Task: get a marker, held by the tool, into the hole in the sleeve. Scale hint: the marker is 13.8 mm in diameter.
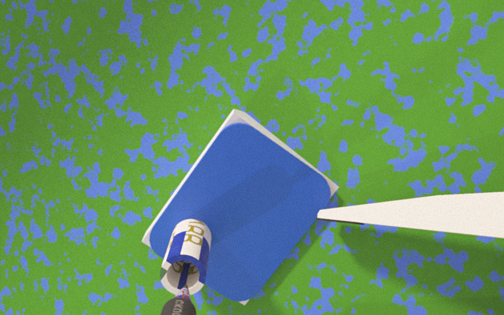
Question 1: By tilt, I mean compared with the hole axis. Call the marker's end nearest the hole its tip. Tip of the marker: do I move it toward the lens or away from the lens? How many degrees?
Toward the lens, 9.2°
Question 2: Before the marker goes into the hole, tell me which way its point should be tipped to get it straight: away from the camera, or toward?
Toward
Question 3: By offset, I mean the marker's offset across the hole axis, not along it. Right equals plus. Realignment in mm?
-2.4 mm
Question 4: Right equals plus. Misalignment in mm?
2.4 mm
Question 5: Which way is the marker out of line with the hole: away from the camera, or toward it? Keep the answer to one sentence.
It is out of line away from the camera.
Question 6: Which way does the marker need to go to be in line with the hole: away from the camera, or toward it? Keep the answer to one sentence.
It needs to go toward the camera.
